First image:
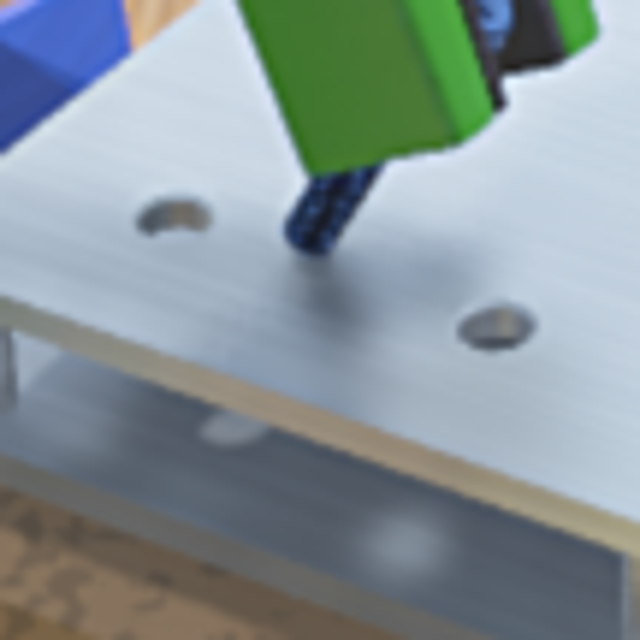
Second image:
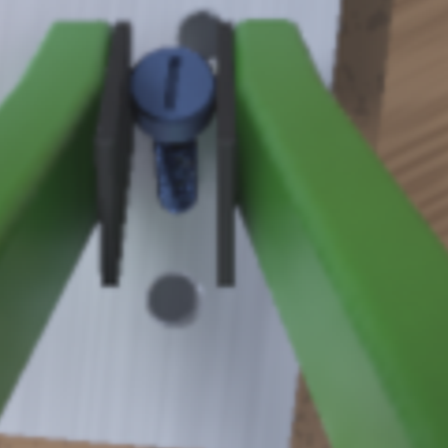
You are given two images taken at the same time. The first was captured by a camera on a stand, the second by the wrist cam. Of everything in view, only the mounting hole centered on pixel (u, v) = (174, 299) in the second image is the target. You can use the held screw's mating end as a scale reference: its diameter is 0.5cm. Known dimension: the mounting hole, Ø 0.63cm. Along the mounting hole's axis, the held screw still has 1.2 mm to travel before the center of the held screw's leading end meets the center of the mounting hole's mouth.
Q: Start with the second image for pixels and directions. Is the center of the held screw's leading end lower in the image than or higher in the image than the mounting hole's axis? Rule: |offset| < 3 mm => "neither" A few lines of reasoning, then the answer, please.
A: Tip at (177, 196), mounting hole at (174, 299)
Gap along the axis ≈ 1.2 mm
Pushed straight in, it lands at (176, 195)
Its miss has a component of 104.1 px toward the top of the picture
Scale that way ≈ 8.2 px/mm
Offset = 104.1 / 8.2 = 12.7 mm
Answer: higher
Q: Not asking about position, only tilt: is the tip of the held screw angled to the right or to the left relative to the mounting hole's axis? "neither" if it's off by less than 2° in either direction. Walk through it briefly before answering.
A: Tip at (177, 196)
20 mm back along its center line: (174, 120)
If it were straight, that would be at (205, 207)
The difference has a component of 27.1 px to the left
At about 9.05 px/mm, that's 27.1 / 9.05 = 3.0 mm
Its tail end leans asin(3.0 / 20) = 9° that way, so its tip points to the right
Answer: right
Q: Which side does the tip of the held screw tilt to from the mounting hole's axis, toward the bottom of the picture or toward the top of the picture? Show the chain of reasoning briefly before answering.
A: Tip at (177, 196)
20 mm back along its center line: (174, 120)
If it were straight, that would be at (205, 207)
The difference has a component of 87.0 px toward the top of the picture
At about 9.15 px/mm, that's 87.0 / 9.15 = 9.5 mm
Its tail end leans asin(9.5 / 20) = 28° that way, so its tip points toward the bottom of the picture
Answer: down
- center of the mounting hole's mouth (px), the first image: (174, 216)
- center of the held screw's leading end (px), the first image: (305, 239)
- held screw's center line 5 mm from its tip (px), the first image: (332, 197)
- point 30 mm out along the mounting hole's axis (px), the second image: (216, 335)
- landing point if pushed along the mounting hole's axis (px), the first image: (305, 251)
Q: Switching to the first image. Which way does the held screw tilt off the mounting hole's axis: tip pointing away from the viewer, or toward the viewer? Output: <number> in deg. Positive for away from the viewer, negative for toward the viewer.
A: 8
